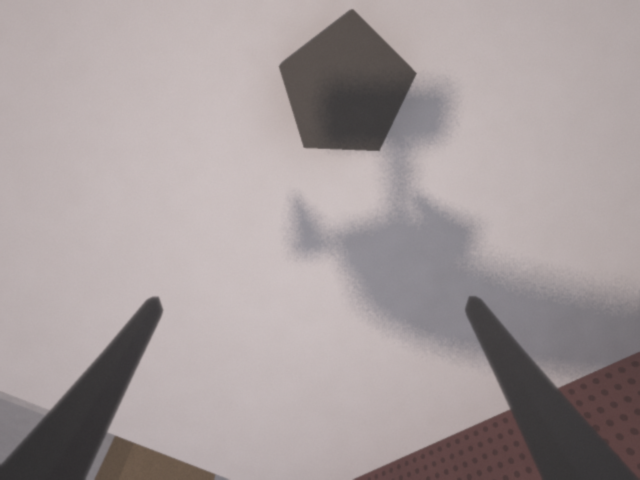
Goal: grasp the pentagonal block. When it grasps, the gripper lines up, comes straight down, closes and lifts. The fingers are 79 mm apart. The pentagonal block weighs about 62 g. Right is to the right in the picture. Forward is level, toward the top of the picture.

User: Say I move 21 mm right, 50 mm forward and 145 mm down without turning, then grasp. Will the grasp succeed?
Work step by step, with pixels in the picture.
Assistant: Open fingertips: [280, 41] and [428, 43]
Their height above the table: 12 mm
Way in: clear.
The fingers overlap it by 7 mm from their tips.
They meet a corner or a slope.
That's too steep for friction to hold.
Answer: No.

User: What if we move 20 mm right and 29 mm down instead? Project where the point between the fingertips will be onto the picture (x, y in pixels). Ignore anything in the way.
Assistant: [375, 240]

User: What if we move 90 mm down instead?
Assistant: [315, 169]
